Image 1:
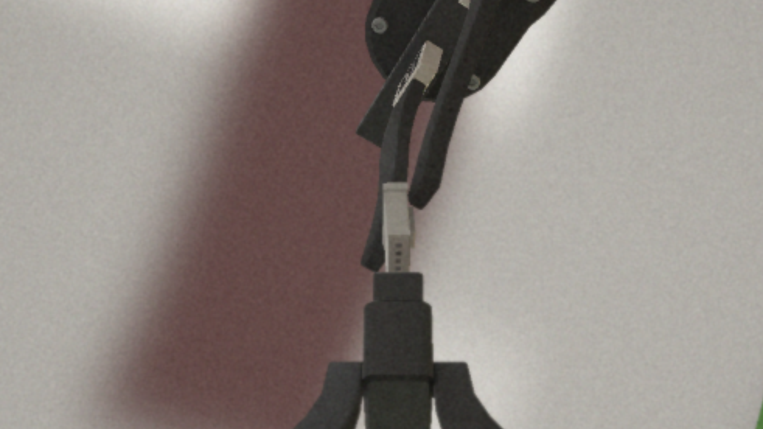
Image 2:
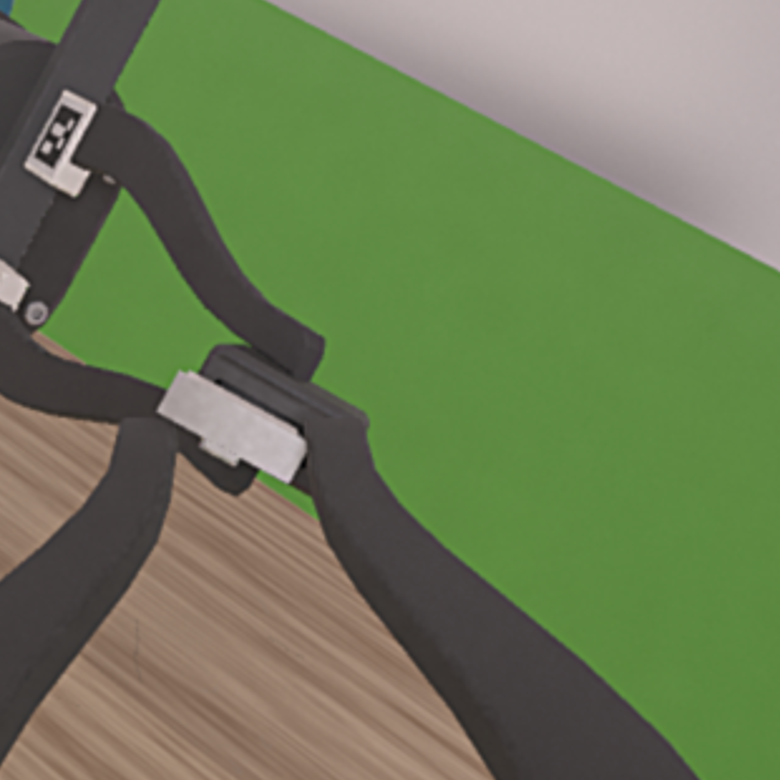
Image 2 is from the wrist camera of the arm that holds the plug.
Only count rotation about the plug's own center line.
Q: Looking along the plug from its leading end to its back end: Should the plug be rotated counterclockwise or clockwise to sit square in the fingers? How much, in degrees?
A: clockwise, 29.1°

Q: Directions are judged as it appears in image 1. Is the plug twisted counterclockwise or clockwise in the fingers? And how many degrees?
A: counterclockwise, 29.1°
